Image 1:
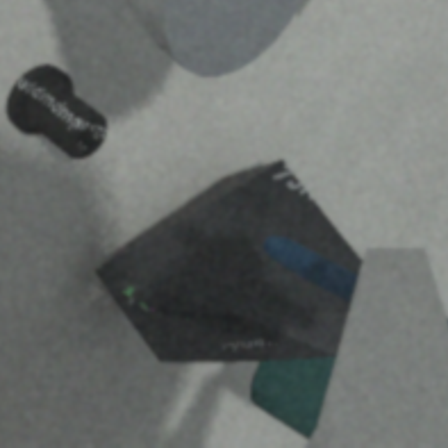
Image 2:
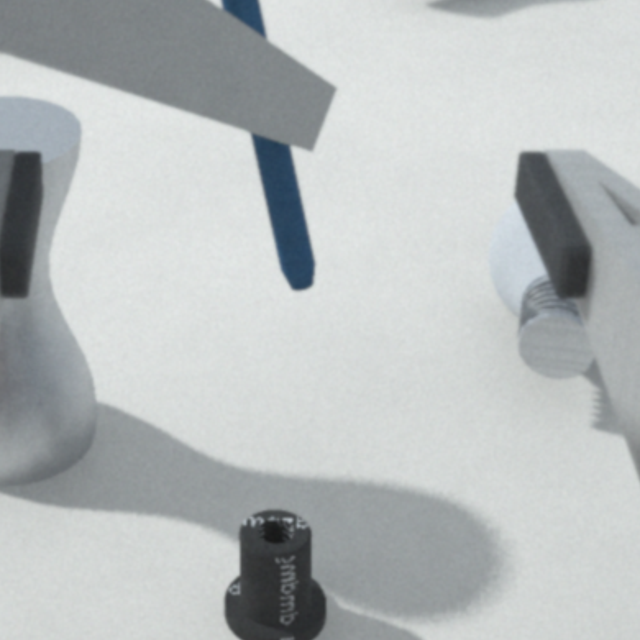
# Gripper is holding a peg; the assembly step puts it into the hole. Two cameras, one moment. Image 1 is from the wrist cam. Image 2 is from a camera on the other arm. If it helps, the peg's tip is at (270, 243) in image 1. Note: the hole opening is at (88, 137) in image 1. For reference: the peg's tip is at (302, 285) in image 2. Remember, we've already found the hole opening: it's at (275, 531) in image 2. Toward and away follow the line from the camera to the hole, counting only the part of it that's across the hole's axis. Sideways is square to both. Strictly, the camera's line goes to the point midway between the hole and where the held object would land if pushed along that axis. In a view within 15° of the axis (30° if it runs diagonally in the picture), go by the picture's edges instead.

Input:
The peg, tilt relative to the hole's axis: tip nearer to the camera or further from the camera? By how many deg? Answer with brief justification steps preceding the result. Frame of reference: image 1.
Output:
Tip at (270, 243)
10 mm back along its center line: (321, 271)
If it were straight, that would be at (326, 277)
The difference has a component of 5.6 px nearer to the camera
At about 2.6 px/mm, that's 5.6 / 2.6 = 2.2 mm
Its tail end leans asin(2.2 / 10) = 13° that way, so its tip points further from the camera
Answer: 13° further
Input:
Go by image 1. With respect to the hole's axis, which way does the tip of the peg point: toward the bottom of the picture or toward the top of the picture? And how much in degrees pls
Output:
2° down
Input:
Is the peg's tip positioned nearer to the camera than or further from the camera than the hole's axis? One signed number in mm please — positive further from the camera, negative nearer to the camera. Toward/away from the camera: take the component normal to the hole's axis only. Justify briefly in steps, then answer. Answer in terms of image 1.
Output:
Image 1: tip at (270, 243), hole at (88, 137)
Image 2: tip at (302, 285), hole at (275, 531)
Let g be the gap along the axis, d the offset away from image 1's camera, and s the offset downward in image 1
s ≈ -2.5 mm
In image 1 it looks 29.5 mm out along the axis: 0.81 g + 0.58 d + 0.01 s = 29.5
In image 2 it looks 3.0 mm across the axis (right is positive): 0.97 d - 0.24 s = 3.0
Solving: g = 34.7 mm, d = 2.5 mm
Answer: +2.5
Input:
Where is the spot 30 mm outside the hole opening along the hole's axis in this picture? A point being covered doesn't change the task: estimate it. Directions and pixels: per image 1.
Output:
(229, 237)
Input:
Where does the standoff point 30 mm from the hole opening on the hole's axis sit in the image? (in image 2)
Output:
(276, 327)
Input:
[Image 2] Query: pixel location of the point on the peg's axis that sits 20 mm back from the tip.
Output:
(267, 126)
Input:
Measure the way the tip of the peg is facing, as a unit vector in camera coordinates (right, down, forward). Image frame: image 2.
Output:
[0.22, 0.92, 0.32]
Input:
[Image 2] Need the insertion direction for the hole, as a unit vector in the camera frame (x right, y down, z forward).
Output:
[0.03, 0.91, 0.42]
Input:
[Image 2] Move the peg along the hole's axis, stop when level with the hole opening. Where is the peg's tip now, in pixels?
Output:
(299, 522)
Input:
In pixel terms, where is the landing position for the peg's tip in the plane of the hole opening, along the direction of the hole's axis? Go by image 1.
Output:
(104, 131)
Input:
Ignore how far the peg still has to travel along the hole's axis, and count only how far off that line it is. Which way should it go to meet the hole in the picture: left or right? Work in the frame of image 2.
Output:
Left
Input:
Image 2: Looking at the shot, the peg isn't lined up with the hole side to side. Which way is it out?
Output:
Right
